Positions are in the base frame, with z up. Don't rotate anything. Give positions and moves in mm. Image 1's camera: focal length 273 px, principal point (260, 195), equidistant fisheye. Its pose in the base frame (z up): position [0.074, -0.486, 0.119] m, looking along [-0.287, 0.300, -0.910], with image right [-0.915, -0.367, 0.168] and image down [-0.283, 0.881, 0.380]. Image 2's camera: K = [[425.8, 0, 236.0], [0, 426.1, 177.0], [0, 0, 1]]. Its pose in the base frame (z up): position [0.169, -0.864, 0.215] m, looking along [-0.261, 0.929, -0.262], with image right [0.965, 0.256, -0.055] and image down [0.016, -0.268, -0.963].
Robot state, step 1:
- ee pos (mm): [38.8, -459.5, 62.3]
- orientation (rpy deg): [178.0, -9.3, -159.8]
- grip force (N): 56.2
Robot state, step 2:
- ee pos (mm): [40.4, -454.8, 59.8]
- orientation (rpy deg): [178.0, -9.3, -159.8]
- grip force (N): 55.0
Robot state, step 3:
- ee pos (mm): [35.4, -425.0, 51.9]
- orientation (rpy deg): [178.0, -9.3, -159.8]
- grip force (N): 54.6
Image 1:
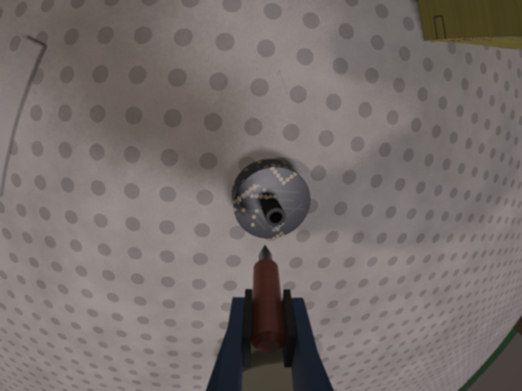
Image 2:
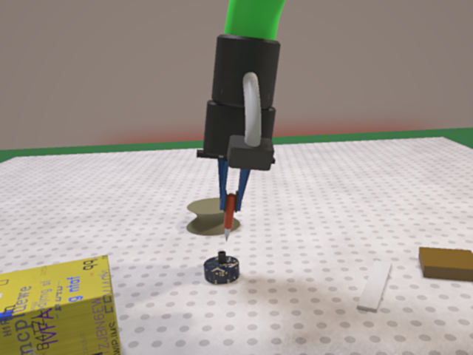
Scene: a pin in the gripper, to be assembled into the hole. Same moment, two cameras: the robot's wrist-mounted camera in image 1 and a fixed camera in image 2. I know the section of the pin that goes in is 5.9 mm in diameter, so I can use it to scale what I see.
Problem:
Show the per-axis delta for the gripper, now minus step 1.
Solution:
[-3.4, 34.5, -10.4]
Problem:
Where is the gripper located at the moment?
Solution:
[35.4, -425.0, 51.9]
